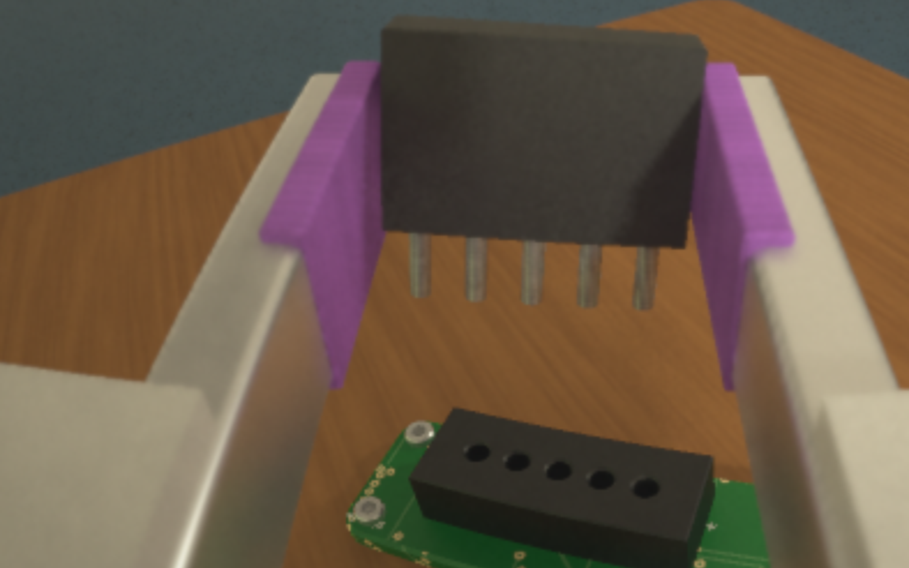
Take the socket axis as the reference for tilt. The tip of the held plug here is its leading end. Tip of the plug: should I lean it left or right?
Right.
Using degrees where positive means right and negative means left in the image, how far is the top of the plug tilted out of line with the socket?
10°
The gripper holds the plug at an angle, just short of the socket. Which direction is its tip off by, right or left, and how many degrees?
Left, 10 degrees
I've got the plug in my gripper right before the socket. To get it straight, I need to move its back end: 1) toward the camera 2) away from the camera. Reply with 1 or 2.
1
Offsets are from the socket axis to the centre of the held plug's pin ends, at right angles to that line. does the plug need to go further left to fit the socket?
yes
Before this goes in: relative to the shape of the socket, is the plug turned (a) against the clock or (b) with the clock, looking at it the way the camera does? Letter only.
a
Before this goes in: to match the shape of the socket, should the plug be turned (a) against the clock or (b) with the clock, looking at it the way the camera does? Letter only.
b
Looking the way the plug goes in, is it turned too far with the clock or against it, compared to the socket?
Against it
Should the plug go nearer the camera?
No
